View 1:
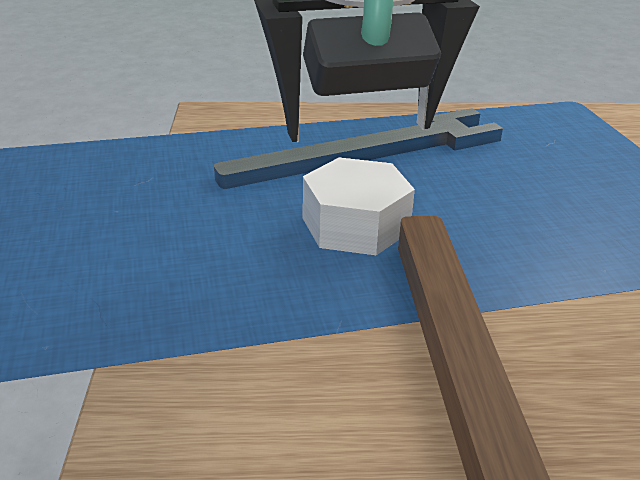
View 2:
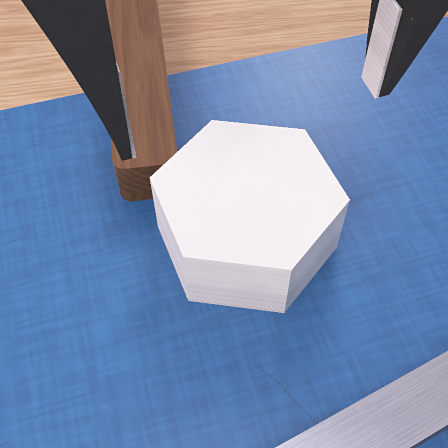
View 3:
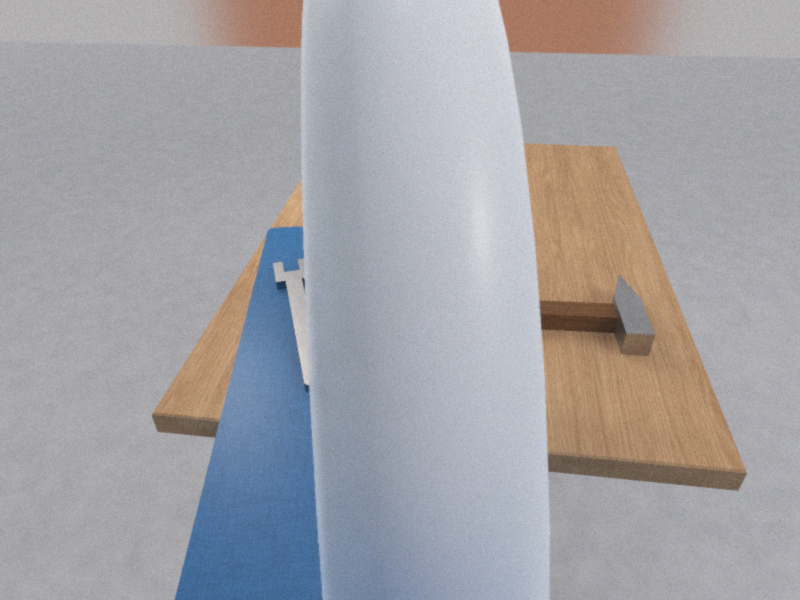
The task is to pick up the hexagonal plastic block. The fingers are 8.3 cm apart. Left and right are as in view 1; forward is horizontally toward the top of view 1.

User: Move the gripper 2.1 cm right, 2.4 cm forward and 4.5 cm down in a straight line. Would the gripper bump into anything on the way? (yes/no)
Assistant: yes
